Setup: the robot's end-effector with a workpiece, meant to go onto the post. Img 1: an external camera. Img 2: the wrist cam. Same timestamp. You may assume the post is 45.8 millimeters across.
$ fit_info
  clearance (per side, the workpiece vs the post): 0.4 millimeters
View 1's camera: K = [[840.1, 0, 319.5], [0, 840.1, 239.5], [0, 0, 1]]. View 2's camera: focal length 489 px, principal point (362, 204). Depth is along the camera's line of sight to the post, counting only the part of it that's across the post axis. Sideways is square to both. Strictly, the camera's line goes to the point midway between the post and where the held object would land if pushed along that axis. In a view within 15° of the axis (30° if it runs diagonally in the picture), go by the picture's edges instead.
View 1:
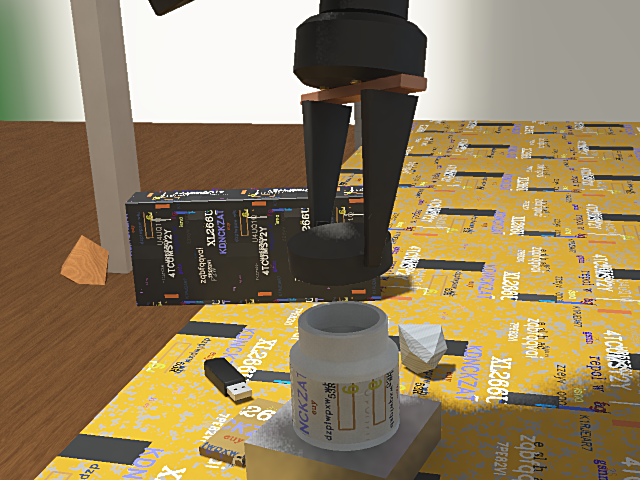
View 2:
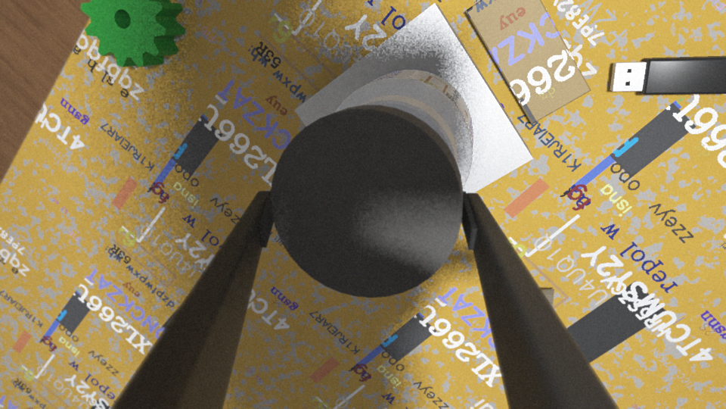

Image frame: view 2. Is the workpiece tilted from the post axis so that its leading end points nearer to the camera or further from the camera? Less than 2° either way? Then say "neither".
Further
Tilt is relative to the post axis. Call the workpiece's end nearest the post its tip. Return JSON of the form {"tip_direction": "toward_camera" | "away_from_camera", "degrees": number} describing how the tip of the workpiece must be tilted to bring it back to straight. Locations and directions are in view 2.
{"tip_direction": "toward_camera", "degrees": 3}
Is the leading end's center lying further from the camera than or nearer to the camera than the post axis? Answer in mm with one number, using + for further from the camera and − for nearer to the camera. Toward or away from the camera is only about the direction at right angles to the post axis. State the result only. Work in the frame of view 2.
0.1
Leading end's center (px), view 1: (341, 265)
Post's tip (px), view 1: (342, 317)
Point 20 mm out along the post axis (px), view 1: (341, 280)
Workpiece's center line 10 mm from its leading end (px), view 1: (339, 246)
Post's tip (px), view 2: (387, 168)
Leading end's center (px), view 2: (372, 195)
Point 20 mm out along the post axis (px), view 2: (376, 185)
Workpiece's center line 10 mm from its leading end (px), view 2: (365, 204)
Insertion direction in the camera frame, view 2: [0.21, -0.33, 0.92]
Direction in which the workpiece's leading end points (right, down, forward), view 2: [0.21, -0.27, 0.94]
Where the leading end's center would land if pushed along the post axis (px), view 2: (388, 169)
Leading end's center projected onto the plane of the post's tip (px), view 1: (343, 317)
